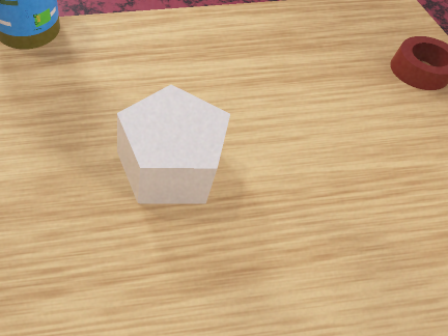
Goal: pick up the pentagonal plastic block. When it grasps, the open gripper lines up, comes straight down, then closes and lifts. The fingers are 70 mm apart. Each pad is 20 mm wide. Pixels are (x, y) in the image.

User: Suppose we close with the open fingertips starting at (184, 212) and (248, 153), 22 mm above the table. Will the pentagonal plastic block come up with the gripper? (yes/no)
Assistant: no
